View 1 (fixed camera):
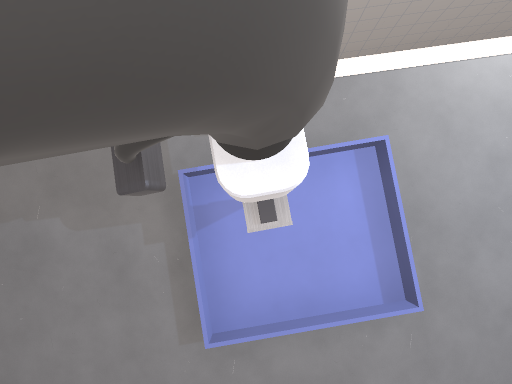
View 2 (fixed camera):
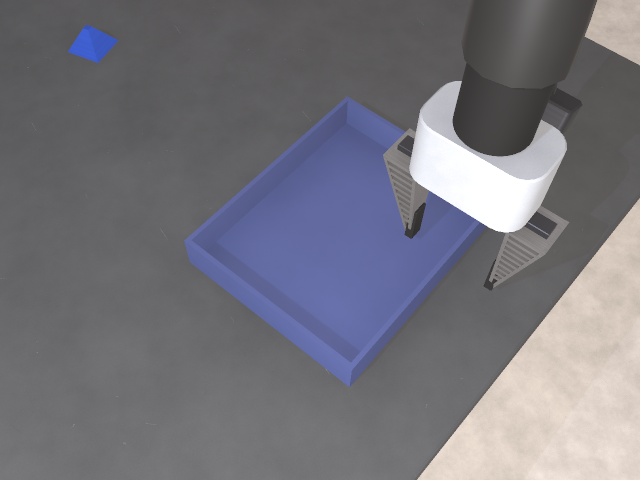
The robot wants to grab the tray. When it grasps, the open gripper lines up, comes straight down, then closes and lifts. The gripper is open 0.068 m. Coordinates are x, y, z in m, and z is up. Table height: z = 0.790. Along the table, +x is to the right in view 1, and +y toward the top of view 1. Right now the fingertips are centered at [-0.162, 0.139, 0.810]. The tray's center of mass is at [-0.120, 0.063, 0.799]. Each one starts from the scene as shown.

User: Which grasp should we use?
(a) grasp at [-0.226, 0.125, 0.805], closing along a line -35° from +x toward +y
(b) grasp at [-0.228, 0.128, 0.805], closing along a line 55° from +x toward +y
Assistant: (a)
